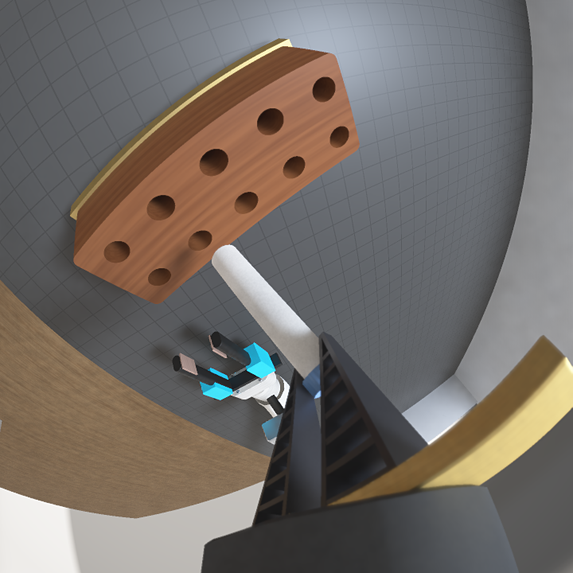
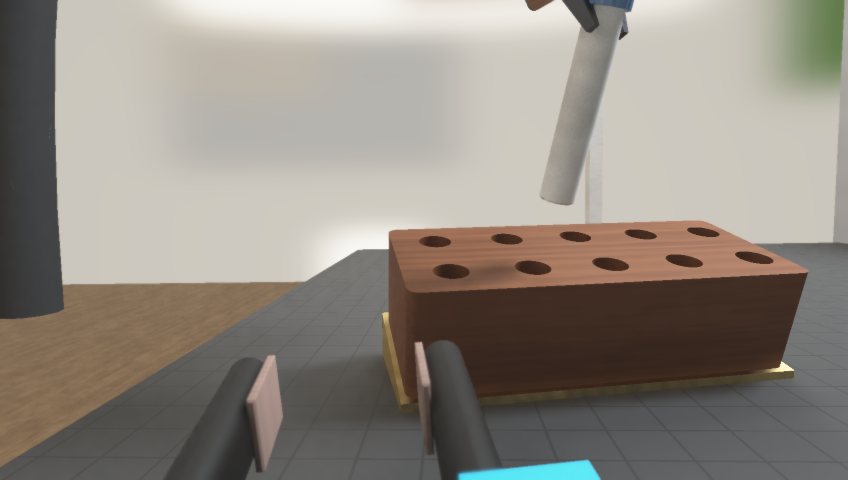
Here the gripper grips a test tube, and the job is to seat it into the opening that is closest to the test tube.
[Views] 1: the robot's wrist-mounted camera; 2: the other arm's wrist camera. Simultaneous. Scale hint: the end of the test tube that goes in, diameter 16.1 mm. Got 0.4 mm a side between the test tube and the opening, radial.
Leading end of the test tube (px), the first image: [223, 255]
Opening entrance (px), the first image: [200, 240]
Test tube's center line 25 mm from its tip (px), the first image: [246, 283]
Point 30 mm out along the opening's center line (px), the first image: [215, 271]
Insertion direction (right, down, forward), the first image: [-0.50, -0.71, 0.50]
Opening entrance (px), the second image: [532, 267]
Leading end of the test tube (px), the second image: [556, 200]
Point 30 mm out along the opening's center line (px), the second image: [539, 205]
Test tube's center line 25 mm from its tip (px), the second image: [570, 146]
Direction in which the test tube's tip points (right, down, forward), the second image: [-0.16, 0.93, 0.34]
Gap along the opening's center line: 30.4 mm
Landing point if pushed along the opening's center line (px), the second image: [549, 261]
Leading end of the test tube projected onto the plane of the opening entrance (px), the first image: [206, 225]
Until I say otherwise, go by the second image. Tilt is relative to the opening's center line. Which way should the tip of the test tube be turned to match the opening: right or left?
Right
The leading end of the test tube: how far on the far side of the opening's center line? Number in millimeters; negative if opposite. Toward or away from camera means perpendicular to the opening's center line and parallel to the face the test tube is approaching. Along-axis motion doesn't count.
10.1
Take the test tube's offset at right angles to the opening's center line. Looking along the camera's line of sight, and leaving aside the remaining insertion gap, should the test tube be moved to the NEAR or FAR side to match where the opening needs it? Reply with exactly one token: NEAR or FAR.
NEAR
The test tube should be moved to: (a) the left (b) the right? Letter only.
a
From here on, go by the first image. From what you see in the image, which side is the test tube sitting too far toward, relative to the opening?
The right
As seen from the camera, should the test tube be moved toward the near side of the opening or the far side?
far
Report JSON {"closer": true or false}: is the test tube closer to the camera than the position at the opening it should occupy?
{"closer": true}
